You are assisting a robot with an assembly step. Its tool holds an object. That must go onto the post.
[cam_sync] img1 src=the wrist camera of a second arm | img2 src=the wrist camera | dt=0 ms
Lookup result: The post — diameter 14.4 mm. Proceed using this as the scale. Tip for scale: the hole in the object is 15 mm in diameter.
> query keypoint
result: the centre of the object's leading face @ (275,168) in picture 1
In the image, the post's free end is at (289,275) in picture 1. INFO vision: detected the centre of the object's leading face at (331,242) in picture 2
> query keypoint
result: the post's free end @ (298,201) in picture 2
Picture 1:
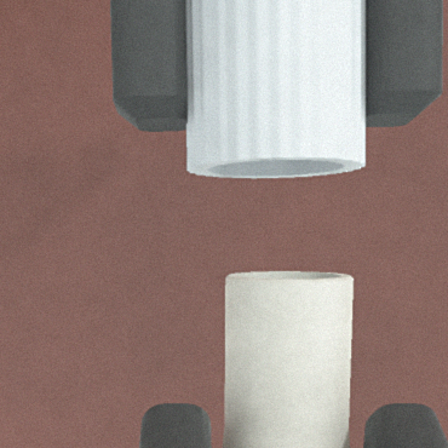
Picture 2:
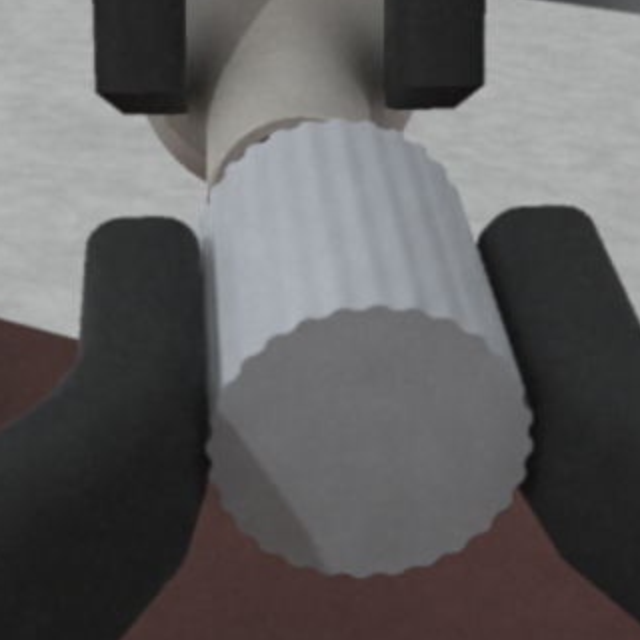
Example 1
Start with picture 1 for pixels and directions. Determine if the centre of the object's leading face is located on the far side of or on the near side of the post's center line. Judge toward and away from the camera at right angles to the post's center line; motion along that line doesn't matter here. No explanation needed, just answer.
Near side
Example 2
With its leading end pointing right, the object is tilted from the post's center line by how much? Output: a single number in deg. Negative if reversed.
2
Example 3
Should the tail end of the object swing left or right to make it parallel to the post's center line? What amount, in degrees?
Right, 2°
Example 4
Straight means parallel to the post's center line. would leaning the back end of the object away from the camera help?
no
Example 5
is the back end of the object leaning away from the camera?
yes
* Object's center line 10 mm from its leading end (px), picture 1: (274,74)
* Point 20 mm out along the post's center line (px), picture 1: (292,91)
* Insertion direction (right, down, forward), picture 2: [0.01, -0.42, 0.91]
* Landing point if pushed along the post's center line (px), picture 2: (321,186)
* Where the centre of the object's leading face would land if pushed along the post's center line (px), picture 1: (274,276)
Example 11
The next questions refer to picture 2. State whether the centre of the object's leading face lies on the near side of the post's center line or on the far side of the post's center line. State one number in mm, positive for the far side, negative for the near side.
-0.9
